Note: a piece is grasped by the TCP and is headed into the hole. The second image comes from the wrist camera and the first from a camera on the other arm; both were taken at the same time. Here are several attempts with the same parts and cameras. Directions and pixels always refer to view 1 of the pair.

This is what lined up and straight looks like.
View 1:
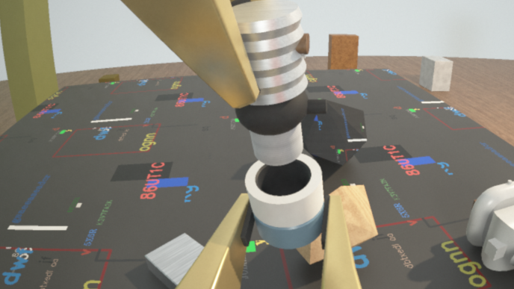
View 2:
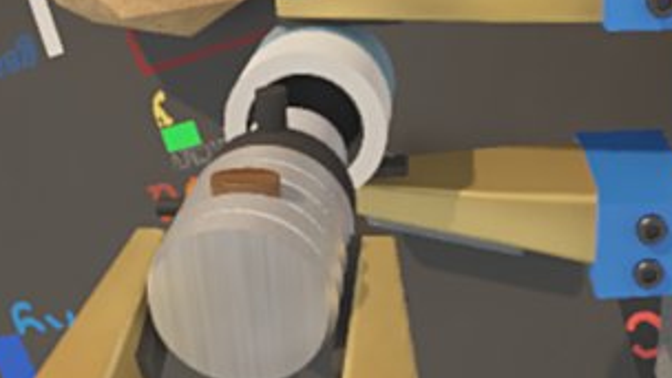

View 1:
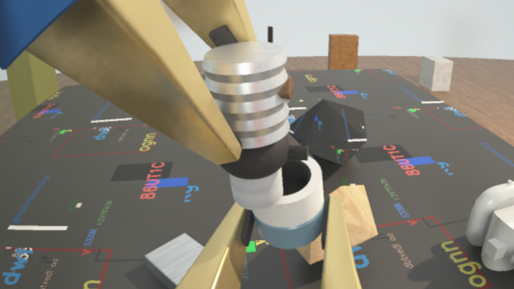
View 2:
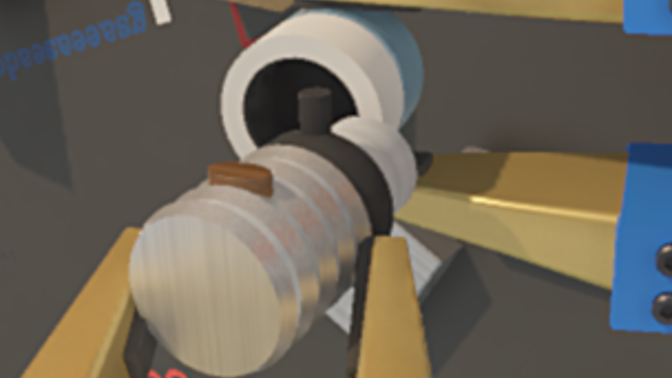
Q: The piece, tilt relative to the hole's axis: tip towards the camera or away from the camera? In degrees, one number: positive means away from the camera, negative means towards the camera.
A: -6

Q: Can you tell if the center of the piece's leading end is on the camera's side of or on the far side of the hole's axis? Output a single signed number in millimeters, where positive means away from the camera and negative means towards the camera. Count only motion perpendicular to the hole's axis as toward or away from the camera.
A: -9

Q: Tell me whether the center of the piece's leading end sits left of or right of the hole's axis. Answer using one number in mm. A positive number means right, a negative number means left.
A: -9

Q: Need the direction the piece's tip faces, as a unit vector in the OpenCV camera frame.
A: [0.00, 0.88, 0.47]

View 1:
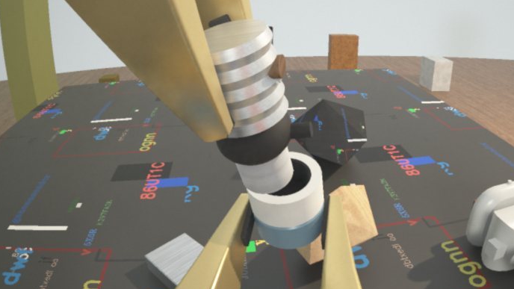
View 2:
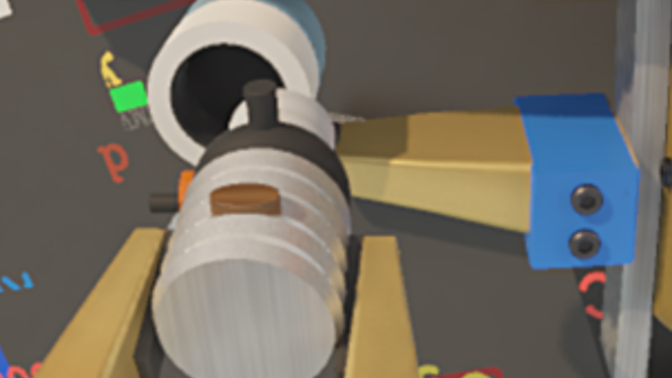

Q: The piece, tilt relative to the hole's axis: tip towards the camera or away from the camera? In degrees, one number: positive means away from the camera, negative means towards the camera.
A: 0

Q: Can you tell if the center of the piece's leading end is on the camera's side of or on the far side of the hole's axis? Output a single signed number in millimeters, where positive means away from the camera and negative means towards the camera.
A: -8

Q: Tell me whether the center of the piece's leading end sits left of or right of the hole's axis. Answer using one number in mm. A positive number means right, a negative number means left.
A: -4

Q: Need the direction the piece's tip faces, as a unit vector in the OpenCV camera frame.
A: [0.14, 0.80, 0.59]

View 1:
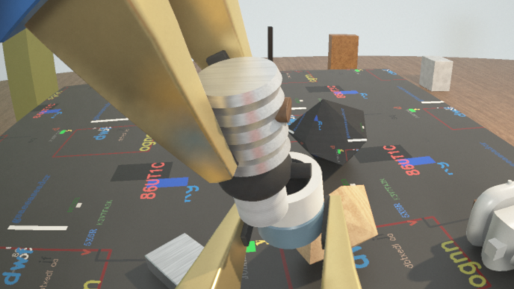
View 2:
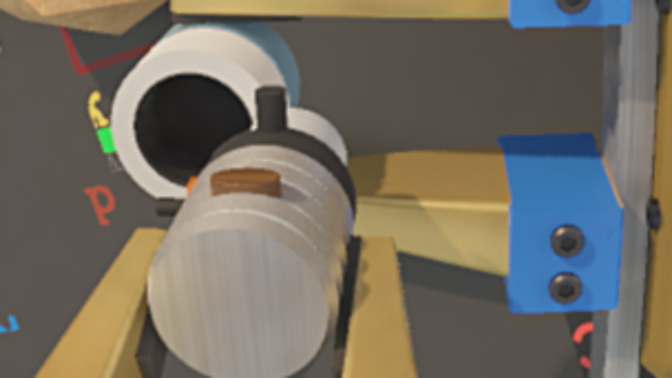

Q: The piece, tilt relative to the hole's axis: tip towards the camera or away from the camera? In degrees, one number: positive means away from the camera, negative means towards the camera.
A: 0

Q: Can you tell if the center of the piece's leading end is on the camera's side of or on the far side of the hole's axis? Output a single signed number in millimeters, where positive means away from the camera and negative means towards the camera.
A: -13

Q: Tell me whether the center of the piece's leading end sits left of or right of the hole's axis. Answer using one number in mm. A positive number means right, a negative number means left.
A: -8

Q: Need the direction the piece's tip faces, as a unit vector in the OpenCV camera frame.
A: [0.05, 0.82, 0.57]

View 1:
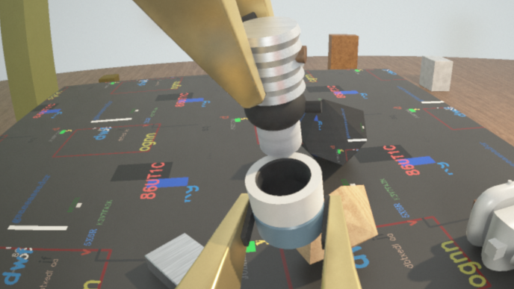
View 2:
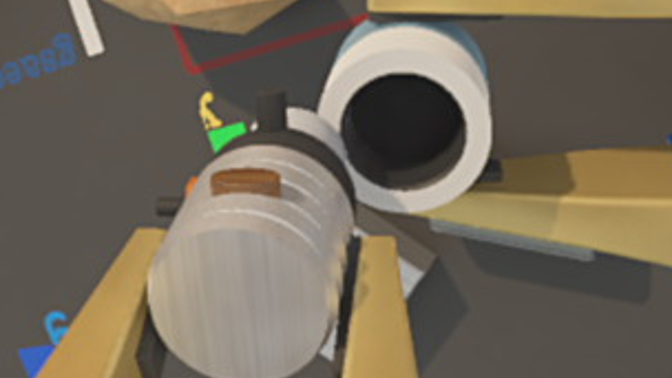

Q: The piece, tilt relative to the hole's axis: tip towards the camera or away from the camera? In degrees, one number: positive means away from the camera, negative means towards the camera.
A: 0

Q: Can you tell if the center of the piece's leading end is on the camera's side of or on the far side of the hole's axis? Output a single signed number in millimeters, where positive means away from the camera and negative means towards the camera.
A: +16

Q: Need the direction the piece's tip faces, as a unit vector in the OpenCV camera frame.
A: [0.05, 0.82, 0.57]

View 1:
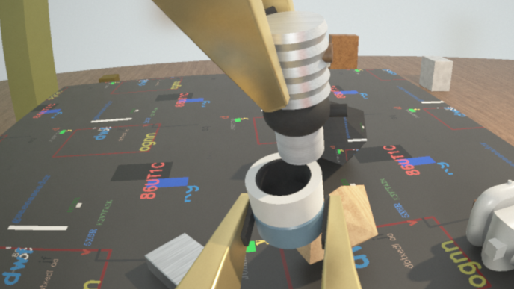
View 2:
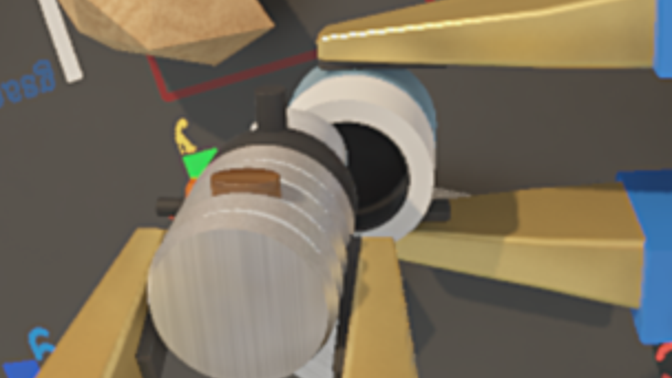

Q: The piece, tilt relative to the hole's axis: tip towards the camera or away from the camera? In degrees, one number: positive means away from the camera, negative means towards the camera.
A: 0

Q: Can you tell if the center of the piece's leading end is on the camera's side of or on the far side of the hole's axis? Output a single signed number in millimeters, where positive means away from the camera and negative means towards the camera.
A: +6

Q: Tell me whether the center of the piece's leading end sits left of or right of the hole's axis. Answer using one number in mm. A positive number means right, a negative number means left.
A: +7

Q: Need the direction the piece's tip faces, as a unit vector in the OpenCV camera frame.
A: [0.05, 0.82, 0.57]
